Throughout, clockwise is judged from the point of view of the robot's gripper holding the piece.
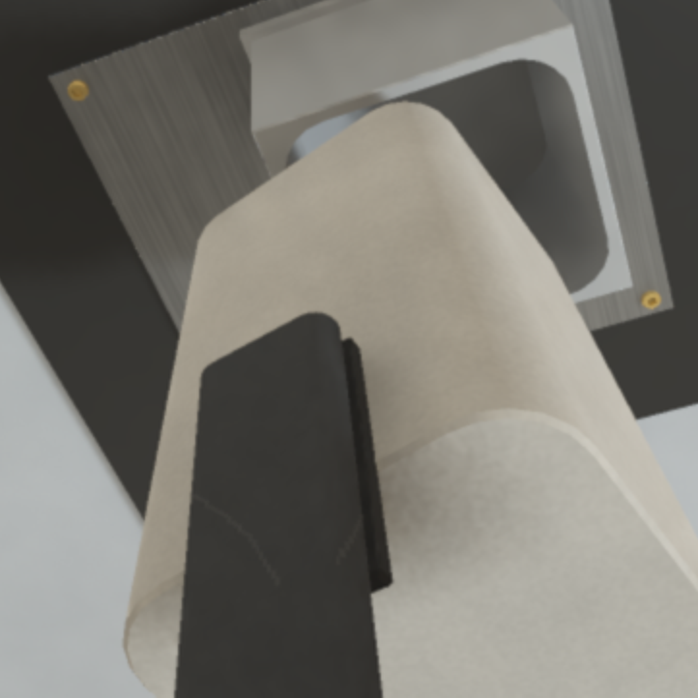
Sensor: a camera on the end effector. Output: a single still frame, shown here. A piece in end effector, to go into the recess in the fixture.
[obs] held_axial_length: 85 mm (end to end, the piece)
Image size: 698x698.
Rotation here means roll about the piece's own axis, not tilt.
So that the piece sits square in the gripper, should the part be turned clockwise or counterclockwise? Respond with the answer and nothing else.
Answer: Clockwise
